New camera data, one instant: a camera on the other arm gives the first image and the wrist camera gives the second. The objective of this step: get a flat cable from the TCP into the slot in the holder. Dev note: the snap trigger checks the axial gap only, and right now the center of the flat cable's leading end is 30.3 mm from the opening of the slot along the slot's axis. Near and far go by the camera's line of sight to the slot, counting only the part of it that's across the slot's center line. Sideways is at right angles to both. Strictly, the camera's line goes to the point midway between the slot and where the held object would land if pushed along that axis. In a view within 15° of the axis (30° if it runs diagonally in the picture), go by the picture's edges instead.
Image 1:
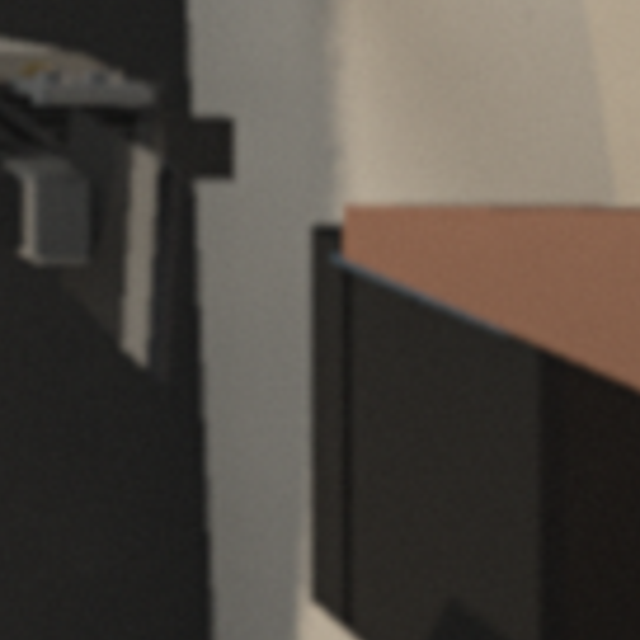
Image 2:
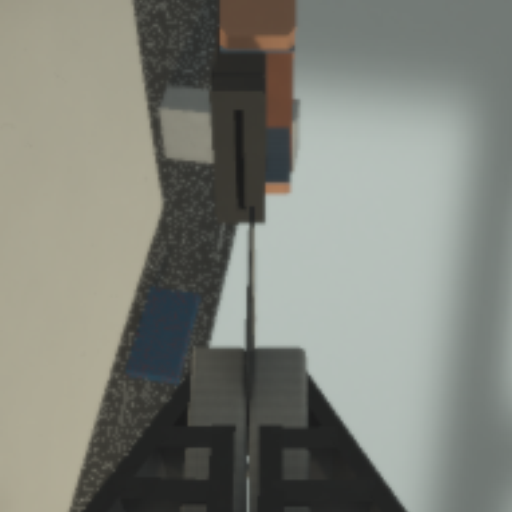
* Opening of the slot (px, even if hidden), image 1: [366, 414]
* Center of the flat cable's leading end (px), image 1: [170, 278]
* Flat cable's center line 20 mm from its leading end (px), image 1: [97, 219]
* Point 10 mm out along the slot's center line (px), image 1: [303, 377]
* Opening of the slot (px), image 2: [239, 162]
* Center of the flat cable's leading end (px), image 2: [253, 266]
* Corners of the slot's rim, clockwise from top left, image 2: [233, 110], [241, 110], [244, 209], [236, 209]
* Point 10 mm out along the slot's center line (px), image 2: [237, 198]
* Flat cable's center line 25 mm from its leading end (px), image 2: [249, 390]
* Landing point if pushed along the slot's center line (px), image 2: [256, 146]
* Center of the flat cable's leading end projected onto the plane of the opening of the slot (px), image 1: [328, 366]

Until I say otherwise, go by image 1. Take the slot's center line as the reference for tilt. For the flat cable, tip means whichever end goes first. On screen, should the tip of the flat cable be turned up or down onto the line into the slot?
up

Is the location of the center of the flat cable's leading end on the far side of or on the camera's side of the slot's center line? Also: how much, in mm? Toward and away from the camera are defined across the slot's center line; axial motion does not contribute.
Camera's side, 5.0 mm

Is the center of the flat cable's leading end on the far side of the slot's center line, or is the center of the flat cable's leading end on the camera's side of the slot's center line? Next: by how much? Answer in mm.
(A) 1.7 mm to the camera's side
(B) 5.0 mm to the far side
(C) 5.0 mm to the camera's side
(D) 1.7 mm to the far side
C

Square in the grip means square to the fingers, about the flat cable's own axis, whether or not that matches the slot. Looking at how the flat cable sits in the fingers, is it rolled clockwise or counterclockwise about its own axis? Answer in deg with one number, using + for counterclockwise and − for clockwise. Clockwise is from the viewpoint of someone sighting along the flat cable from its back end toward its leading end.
0

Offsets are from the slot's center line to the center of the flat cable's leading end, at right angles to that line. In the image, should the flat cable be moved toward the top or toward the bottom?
Bottom

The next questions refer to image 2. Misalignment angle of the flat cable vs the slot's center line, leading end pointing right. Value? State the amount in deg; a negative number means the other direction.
0
